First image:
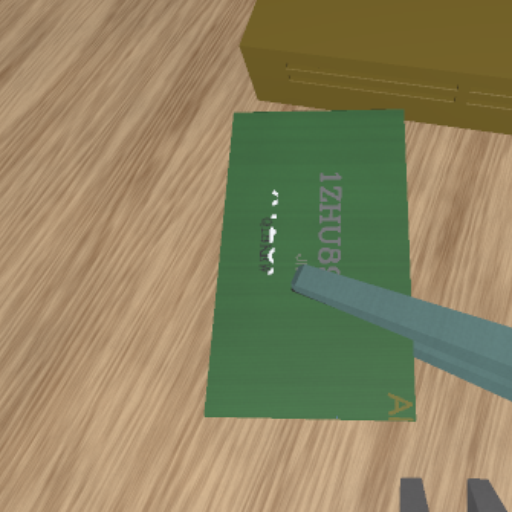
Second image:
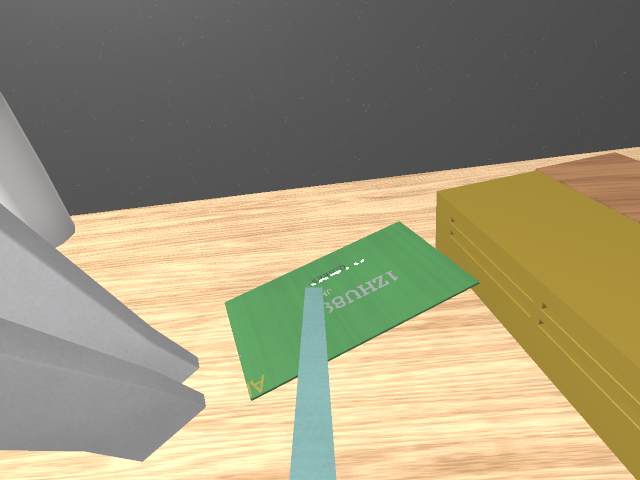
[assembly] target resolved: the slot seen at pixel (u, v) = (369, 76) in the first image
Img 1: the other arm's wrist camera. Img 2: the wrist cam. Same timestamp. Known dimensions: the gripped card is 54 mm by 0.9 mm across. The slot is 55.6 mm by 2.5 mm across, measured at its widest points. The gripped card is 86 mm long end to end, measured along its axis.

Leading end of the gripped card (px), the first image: (318, 111)
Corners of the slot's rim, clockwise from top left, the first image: (285, 63), (458, 85), (456, 90), (286, 68)
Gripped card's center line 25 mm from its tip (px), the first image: (315, 187)
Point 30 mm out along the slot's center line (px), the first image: (352, 158)
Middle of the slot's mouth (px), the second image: (485, 252)
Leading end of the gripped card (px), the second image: (434, 247)
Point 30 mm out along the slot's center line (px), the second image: (408, 269)
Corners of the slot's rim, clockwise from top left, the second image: (450, 217), (533, 294), (532, 301), (450, 222)
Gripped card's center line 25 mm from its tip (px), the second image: (380, 274)
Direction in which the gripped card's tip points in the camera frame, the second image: [0.90, -0.41, 0.17]
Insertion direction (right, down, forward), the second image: [0.97, -0.21, 0.09]
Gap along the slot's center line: 13.6 mm
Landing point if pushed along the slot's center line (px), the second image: (465, 240)
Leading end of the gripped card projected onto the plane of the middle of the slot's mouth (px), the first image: (326, 77)

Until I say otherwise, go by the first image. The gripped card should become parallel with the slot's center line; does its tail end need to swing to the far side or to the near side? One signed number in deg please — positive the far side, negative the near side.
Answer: -7

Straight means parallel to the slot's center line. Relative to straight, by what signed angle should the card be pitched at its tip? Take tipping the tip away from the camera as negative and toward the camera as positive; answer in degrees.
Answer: -7°

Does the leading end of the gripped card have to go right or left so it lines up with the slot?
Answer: Right

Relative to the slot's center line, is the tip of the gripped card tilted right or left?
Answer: Left

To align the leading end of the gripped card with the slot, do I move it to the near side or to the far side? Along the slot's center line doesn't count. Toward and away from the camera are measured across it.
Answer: Near side

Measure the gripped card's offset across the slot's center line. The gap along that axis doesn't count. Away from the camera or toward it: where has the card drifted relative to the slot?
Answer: Away from it

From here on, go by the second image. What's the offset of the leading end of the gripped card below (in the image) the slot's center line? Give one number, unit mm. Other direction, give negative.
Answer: -6.1

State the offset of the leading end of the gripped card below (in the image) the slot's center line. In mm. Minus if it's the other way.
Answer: -6.1
